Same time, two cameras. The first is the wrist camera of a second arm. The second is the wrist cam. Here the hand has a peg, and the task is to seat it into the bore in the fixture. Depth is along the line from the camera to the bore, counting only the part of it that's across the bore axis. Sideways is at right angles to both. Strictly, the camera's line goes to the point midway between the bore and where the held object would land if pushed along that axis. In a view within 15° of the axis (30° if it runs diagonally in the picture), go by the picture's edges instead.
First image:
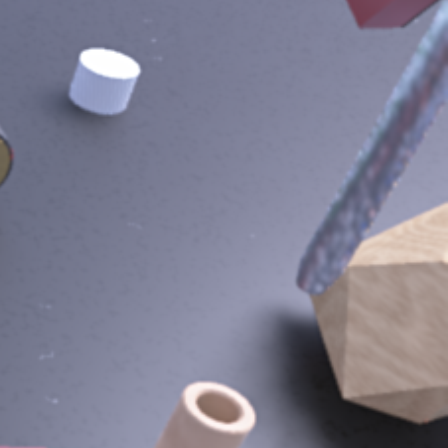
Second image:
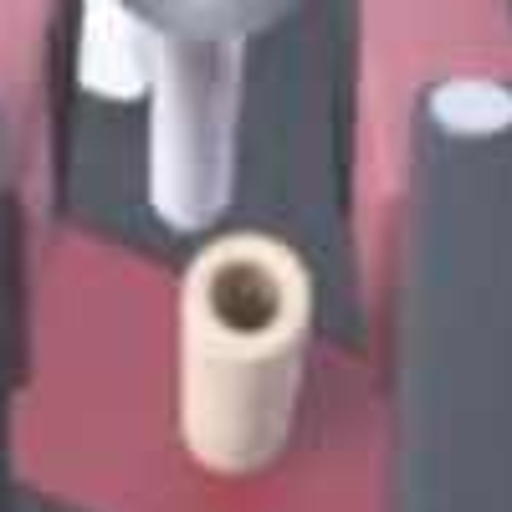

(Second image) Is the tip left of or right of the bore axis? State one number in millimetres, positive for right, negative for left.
-6
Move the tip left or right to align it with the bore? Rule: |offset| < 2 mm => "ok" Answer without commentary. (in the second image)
right
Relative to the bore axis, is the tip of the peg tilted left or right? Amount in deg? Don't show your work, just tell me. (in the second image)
left, 1 degree
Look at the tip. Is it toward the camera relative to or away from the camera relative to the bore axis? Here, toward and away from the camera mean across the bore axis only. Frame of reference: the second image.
toward
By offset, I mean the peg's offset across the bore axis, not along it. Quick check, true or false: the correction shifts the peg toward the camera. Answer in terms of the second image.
False
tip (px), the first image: x=309, y=286
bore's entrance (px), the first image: x=219, y=406
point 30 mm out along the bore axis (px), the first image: x=293, y=275
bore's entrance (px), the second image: x=248, y=294
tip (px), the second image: x=190, y=206
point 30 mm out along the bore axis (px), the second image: x=259, y=185
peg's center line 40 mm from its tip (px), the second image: x=200, y=12
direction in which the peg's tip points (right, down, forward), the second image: [-0.03, 0.56, 0.83]
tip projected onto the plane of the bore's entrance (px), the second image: x=188, y=300
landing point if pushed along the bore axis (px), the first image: x=243, y=397
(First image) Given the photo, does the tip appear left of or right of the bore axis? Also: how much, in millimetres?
right, 3 mm
